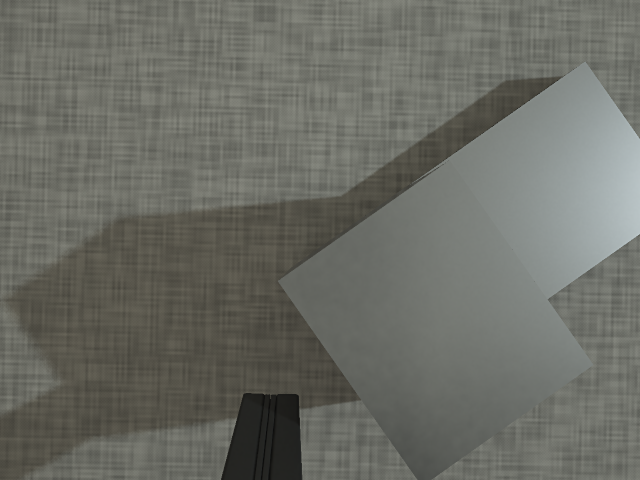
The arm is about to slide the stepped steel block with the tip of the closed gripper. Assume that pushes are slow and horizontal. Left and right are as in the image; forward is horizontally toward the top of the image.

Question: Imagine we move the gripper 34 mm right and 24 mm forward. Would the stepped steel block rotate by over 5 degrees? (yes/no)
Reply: no

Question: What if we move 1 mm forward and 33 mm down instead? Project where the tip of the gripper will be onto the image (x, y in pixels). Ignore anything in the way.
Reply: (281, 371)

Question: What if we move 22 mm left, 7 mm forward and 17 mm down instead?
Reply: (196, 364)
